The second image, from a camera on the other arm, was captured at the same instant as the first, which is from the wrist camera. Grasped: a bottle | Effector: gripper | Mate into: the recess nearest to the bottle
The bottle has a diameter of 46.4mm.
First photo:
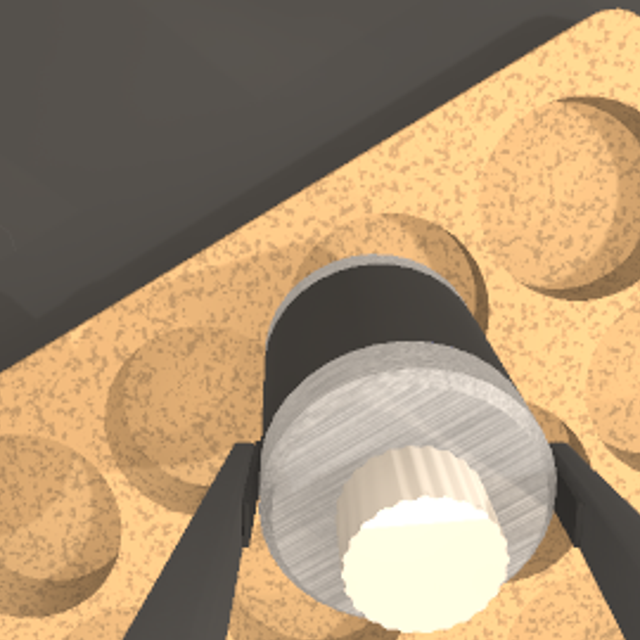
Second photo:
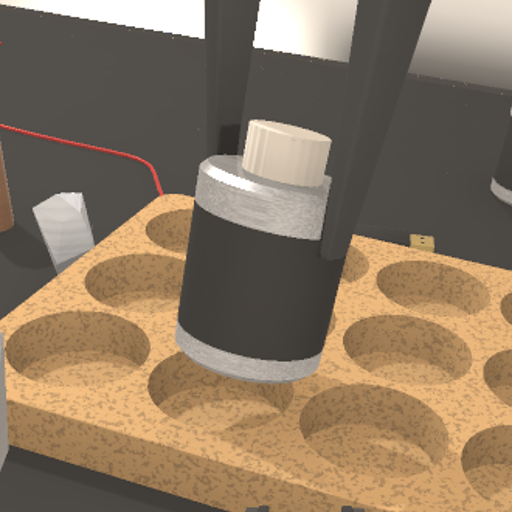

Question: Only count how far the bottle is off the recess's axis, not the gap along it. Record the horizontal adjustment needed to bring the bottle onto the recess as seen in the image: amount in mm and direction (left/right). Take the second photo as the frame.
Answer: 7.5 mm left
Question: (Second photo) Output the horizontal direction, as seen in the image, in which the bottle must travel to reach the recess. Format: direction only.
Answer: left
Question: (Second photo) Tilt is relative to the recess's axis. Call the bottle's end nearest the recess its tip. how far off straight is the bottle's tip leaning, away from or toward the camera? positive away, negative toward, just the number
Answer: -10°
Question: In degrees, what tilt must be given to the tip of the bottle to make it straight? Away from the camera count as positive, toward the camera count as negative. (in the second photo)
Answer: +10°
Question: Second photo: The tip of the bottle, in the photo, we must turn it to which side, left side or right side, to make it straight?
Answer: right
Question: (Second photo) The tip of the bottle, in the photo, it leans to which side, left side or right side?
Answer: left
